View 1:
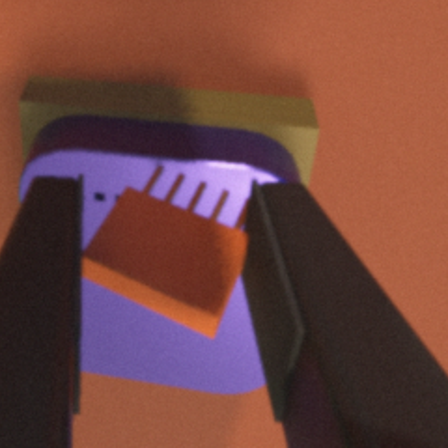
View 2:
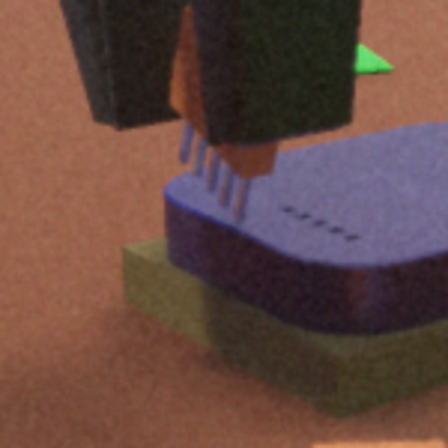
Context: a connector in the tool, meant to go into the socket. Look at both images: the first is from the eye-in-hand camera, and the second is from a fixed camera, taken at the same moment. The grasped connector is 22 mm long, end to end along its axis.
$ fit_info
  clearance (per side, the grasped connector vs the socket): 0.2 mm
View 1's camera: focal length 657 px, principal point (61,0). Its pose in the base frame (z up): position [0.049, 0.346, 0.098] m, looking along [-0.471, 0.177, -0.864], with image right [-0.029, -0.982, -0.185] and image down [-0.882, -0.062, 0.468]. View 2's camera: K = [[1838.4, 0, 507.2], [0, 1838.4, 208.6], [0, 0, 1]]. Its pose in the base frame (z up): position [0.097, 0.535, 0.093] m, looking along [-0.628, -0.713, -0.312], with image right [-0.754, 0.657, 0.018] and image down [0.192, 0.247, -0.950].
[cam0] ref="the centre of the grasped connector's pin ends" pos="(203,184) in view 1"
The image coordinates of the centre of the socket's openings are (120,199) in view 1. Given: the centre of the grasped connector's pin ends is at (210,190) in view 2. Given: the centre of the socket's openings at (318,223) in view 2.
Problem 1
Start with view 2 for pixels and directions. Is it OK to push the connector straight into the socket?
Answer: No. Tilt the connector's back end 11° left and 16° to the far side, pivoting on its leading end. Shift the connector 13.7 mm right and 6.5 mm to the near side. Then push it straight in.
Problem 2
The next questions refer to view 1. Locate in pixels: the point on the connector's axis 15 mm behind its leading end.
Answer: (166,254)
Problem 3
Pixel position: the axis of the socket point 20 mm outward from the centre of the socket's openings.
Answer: (104,304)
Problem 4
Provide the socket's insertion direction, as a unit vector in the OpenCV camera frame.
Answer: [0.19, -0.47, 0.86]
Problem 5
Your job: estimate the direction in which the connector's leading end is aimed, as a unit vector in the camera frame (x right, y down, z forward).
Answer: [0.50, -0.42, 0.76]
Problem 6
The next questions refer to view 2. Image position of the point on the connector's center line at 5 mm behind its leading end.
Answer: (216,158)
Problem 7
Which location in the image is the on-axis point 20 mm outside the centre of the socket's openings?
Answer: (316,70)
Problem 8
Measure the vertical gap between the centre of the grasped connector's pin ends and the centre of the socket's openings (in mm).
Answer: 2.6 mm
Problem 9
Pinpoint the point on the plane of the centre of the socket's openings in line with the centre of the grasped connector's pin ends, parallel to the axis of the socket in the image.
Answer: (210,209)
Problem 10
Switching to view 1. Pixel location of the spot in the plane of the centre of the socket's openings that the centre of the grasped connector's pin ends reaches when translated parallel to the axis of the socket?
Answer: (203,172)
